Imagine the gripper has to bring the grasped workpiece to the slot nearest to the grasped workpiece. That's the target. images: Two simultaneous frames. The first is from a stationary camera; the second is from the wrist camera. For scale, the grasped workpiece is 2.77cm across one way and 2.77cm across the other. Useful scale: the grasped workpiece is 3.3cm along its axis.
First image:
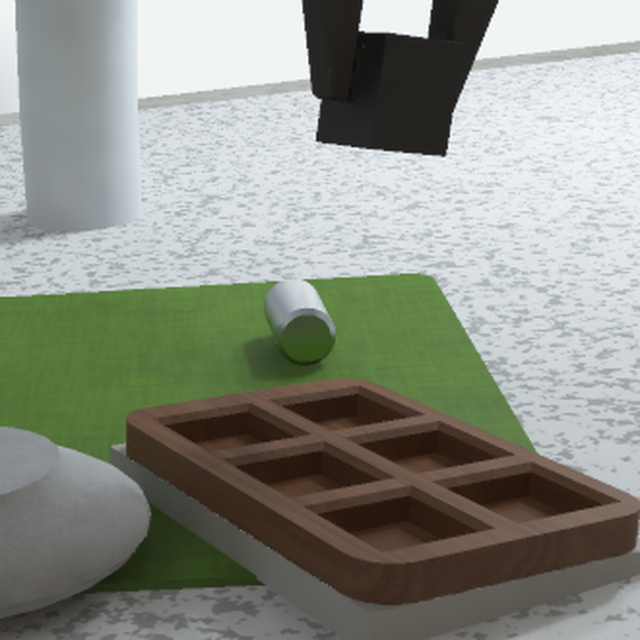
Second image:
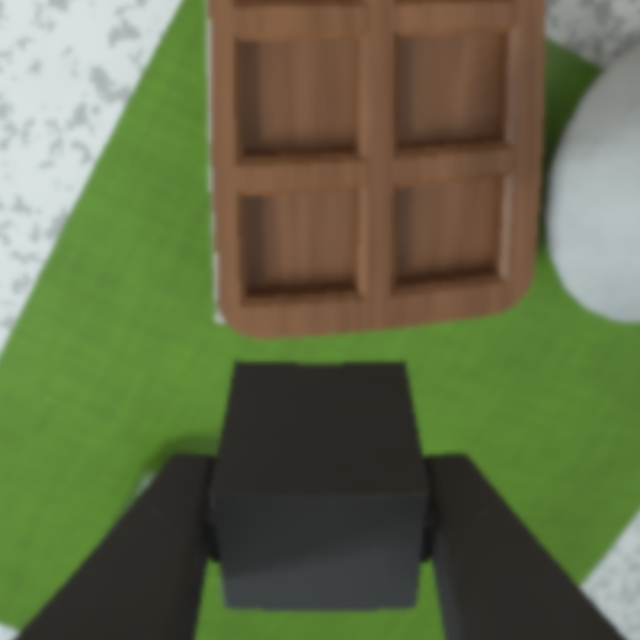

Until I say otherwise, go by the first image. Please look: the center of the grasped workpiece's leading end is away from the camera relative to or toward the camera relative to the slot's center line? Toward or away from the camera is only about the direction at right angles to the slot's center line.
away
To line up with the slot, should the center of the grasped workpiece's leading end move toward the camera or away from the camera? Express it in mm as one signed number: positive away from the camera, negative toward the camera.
-4.7
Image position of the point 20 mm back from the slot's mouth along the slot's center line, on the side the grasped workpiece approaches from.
(349, 345)
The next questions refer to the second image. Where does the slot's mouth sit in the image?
(303, 248)
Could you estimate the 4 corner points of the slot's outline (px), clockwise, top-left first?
(244, 197), (361, 192), (360, 294), (247, 301)
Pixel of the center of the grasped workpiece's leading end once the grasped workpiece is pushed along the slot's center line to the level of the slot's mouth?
(275, 250)
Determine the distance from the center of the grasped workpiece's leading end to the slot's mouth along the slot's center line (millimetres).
79.1
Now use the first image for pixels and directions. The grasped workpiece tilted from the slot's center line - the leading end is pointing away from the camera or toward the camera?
toward
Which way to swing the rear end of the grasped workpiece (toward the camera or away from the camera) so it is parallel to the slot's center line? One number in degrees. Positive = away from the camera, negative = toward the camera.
-8
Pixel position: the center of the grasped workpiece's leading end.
(380, 149)
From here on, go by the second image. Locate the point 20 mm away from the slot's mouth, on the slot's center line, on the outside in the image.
(314, 279)
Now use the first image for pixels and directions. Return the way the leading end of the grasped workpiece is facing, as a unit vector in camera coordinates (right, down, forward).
[-0.11, 0.97, 0.23]
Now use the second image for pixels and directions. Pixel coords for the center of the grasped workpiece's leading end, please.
(319, 422)
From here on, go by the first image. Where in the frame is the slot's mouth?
(345, 407)
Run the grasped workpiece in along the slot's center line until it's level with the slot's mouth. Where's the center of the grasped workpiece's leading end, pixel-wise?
(365, 403)
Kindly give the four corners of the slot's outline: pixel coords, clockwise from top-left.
(276, 400), (358, 387), (416, 413), (332, 428)
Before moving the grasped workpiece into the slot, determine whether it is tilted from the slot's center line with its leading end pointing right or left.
left
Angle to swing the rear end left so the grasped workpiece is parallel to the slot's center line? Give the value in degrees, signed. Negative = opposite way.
5
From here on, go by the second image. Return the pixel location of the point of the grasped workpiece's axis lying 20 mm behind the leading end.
(319, 501)
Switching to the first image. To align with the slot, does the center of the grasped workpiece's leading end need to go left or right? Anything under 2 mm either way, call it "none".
left
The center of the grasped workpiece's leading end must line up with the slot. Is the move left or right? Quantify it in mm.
6.0 mm left
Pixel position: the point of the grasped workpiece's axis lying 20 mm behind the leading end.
(390, 80)
